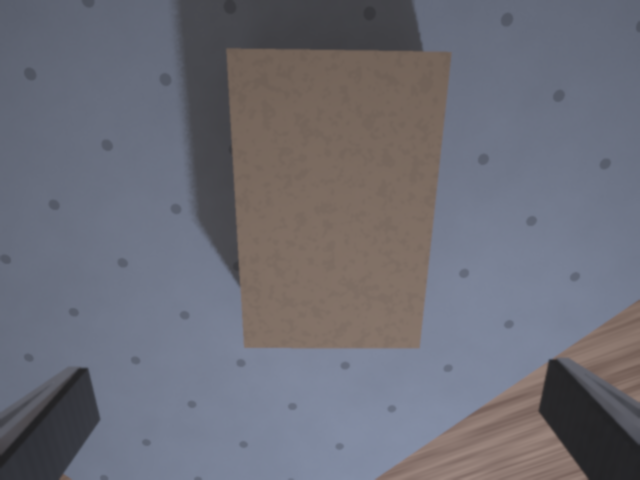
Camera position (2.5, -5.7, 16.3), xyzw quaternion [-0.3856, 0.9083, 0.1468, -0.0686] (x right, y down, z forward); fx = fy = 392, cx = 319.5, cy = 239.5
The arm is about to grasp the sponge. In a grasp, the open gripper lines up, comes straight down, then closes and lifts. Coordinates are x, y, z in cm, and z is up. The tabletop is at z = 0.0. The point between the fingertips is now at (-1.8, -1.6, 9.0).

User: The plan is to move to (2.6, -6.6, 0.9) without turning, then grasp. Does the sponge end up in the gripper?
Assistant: Yes

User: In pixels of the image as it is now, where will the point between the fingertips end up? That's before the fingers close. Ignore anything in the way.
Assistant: (332, 86)

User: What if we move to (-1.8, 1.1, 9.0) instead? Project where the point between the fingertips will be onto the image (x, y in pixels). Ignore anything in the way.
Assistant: (239, 453)

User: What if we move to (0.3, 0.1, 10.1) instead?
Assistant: (180, 409)

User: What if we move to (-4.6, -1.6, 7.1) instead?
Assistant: (386, 400)

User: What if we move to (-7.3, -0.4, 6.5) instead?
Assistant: (411, 455)

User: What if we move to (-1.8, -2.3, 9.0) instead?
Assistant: (342, 370)

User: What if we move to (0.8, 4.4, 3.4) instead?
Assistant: (155, 338)
